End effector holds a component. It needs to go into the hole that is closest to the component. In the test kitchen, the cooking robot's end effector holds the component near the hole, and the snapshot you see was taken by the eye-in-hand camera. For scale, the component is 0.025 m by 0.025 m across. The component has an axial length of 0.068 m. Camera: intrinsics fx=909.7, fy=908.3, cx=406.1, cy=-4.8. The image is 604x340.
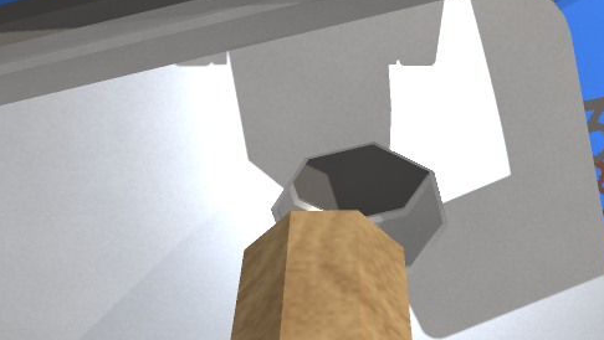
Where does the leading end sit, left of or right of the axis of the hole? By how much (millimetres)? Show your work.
Leading end at (324, 275), hole at (360, 217)
Gap along the axis ≈ 22.2 mm
Pushed straight in, it lands at (326, 192)
Its miss has a component of 34.1 px left
Scale that way ≈ 5.47 px/mm
Offset = 34.1 / 5.47 = 6.2 mm
=> 6.2 mm left
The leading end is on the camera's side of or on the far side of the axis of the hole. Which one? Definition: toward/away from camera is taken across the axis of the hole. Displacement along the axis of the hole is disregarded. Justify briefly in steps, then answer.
Leading end at (324, 275), hole at (360, 217)
Gap along the axis ≈ 22.2 mm
Pushed straight in, it lands at (326, 192)
Its miss has a component of 25.8 px towards the camera
Scale that way ≈ 4.5 px/mm
Offset = 25.8 / 4.5 = 5.7 mm
=> Camera's side
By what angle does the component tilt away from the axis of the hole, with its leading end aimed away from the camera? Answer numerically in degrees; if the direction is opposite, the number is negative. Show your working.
If it were straight, the component would be seen about 40° from end-on
It's seen about 40° from end-on
Its rear end leans 40 - 40 = 0°
=> 0
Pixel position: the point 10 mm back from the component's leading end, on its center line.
(323, 320)
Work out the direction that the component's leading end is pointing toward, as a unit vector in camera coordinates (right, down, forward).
[-0.06, -0.40, 0.92]
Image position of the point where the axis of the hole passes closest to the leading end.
(363, 302)
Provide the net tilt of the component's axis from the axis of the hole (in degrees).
0
